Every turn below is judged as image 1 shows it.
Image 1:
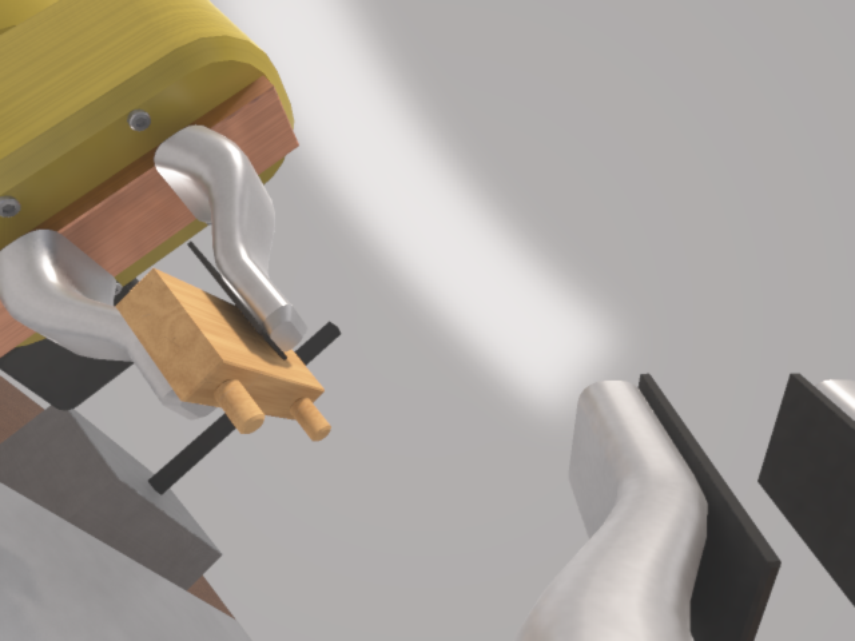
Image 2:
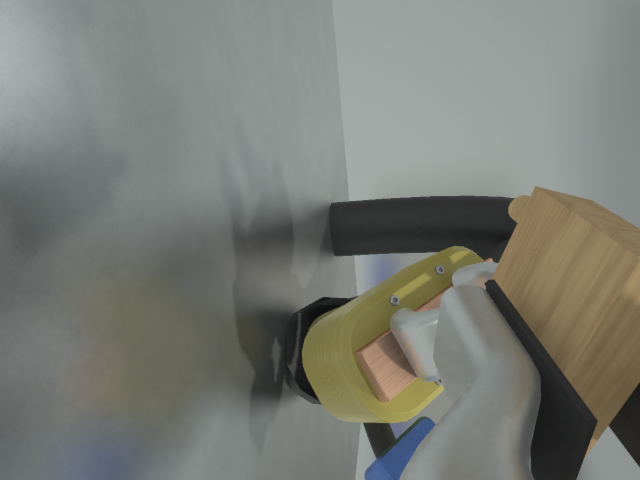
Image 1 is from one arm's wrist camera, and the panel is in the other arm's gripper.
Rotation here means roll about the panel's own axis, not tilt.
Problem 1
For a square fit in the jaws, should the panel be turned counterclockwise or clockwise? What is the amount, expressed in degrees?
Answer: clockwise, 14 deg
